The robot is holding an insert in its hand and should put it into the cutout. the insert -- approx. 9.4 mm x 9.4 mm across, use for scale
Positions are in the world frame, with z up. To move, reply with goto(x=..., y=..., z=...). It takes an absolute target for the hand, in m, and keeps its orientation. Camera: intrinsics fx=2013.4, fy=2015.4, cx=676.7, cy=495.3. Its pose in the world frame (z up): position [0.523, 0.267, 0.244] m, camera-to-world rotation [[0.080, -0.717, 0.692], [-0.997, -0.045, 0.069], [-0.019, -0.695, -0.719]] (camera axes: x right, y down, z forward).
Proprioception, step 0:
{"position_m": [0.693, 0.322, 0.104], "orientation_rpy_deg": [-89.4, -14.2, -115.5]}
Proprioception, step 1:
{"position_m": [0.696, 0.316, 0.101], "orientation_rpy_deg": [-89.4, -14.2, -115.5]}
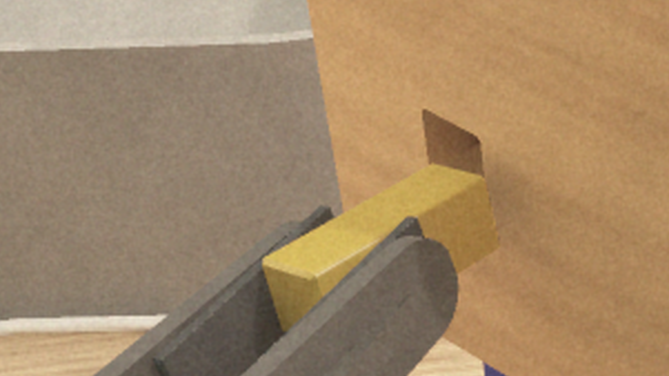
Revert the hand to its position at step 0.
goto(x=0.693, y=0.322, z=0.104)
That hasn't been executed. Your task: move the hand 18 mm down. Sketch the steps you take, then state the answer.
Now at [0.696, 0.316, 0.101]
Move by [0.000, 0.000, -0.018]
x: 0.696 + 0.000 = 0.696
y: 0.316 + 0.000 = 0.316
z: 0.101 - 0.018 = 0.083
Final answer: goto(x=0.696, y=0.316, z=0.083)
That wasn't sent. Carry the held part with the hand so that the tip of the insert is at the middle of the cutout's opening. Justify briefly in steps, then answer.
Now at [0.696, 0.316, 0.101]
Move by [0.005, 0.002, 0.003]
x: 0.696 + 0.005 = 0.701
y: 0.316 + 0.002 = 0.318
z: 0.101 + 0.003 = 0.104
Final answer: goto(x=0.701, y=0.318, z=0.104)
